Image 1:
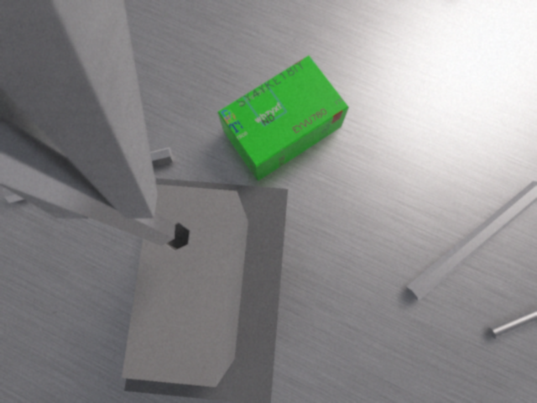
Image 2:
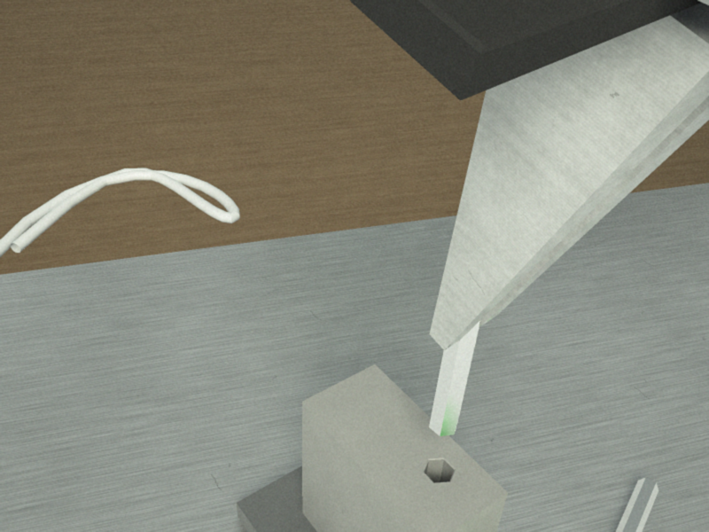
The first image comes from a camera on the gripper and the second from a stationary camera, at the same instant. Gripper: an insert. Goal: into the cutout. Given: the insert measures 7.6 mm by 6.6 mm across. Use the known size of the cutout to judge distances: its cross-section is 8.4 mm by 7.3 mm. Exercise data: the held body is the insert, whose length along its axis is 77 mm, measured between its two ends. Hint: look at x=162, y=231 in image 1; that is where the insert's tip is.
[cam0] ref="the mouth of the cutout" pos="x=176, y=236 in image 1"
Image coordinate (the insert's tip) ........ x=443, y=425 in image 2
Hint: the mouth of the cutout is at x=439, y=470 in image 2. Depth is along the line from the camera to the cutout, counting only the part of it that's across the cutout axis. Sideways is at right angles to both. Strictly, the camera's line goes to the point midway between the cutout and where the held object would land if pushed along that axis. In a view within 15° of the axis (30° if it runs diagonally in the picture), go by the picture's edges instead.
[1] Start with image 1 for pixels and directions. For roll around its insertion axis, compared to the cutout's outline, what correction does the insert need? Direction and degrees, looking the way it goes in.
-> Clockwise 5°
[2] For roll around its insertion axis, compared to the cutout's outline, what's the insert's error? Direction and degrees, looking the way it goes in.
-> Counterclockwise 5°
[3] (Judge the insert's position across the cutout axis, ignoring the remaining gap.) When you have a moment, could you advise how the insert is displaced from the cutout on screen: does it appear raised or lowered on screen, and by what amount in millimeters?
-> Lowered, 0.8 mm
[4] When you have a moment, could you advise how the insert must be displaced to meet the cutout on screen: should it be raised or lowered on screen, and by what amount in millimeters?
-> Raised, 0.8 mm
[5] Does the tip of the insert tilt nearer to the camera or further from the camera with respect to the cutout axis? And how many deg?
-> 2° nearer
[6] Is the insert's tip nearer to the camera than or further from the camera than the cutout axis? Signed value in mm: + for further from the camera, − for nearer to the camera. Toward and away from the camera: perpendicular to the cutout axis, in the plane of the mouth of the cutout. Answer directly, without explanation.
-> -0.8
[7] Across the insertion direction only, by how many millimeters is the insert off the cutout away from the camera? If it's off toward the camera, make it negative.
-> -0.8 mm
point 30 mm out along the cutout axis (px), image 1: x=147, y=219
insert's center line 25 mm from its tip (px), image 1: x=126, y=213
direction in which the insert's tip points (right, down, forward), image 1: [0.05, 0.22, 0.97]
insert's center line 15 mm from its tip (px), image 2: x=451, y=383
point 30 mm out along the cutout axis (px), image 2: x=453, y=394
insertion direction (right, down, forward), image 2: [-0.05, 0.79, 0.62]
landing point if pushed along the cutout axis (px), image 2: x=435, y=468
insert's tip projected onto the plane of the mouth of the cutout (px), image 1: x=177, y=240
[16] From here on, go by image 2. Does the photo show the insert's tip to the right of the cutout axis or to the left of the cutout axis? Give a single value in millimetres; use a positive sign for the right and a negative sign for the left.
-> -1.0
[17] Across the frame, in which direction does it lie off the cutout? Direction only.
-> left
